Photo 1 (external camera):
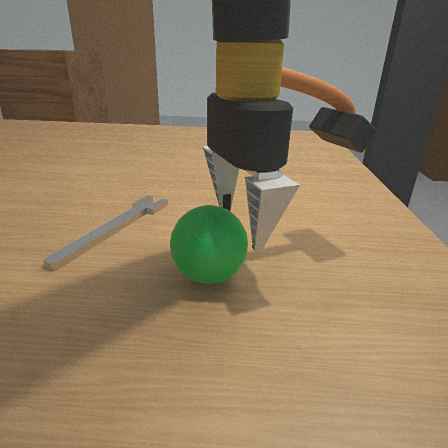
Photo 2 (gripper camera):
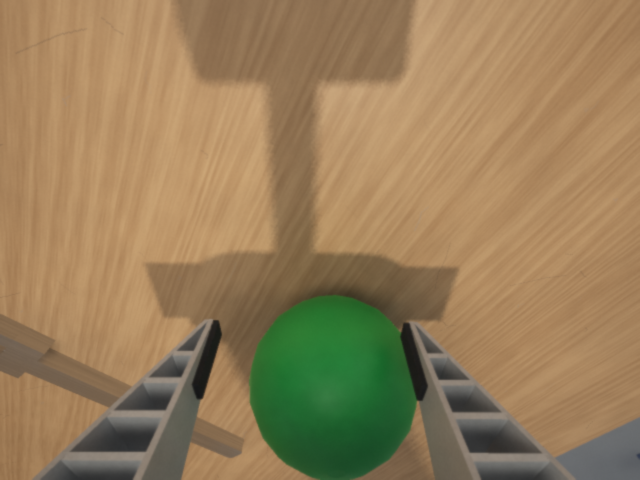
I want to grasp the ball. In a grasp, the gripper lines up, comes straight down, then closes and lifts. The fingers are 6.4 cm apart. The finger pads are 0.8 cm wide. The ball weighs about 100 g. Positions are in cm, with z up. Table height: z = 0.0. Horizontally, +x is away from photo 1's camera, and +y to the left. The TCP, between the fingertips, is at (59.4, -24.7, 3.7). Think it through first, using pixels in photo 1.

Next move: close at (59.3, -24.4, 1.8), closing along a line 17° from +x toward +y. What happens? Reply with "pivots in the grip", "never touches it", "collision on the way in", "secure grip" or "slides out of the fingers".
Open fingertips: (226, 232) and (248, 265)
Their height above the table: 1.8 cm
Way in: a finger hits the ball at (245, 241).
Answer: collision on the way in
